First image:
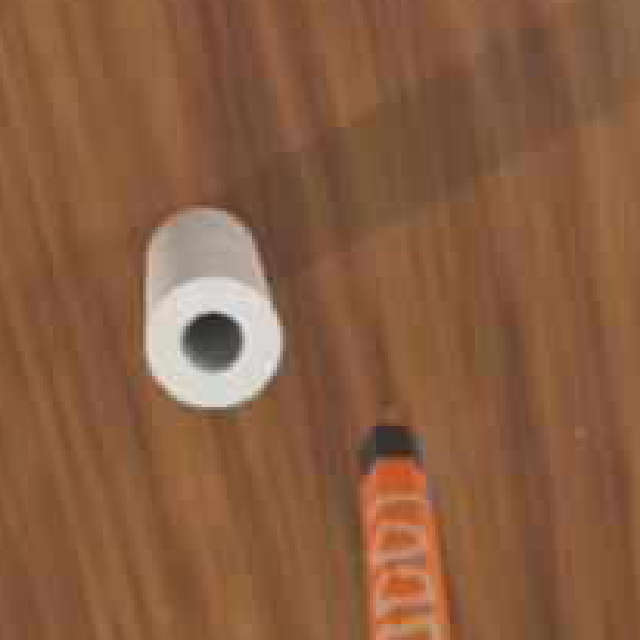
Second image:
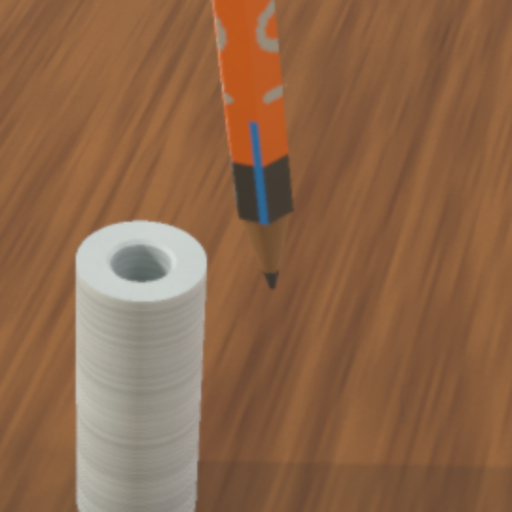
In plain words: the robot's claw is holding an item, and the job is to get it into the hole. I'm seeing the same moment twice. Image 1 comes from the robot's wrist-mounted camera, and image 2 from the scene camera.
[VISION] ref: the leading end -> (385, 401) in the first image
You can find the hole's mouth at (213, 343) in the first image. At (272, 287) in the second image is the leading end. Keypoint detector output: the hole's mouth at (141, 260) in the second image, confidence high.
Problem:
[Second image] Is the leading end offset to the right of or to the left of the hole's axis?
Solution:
Right
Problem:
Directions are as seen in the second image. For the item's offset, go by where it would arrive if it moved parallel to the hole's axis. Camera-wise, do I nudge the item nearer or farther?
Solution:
farther
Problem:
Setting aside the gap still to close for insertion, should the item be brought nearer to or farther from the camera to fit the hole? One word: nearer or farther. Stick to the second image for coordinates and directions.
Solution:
farther
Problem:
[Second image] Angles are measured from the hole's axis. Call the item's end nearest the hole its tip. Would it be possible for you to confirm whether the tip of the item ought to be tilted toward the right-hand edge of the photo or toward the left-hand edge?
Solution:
It ought to be tilted toward the left-hand edge.
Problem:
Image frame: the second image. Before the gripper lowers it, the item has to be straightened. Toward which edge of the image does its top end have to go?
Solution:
Right
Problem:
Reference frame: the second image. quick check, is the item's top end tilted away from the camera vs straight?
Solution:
no
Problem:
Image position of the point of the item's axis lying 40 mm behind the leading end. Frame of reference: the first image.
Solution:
(403, 571)
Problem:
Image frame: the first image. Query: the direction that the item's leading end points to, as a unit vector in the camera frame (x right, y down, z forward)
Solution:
[0.10, -0.43, 0.90]
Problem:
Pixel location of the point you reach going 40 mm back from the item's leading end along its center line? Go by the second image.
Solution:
(244, 15)
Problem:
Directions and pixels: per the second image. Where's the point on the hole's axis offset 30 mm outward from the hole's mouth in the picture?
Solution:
(145, 66)
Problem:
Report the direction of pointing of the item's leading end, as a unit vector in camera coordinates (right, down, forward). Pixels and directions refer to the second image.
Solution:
[0.18, 0.77, 0.62]
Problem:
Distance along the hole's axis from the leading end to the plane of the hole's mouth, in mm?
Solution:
7.6 mm
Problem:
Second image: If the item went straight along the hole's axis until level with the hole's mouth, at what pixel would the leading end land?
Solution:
(269, 335)
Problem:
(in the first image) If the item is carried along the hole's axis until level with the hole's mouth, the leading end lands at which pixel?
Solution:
(376, 382)
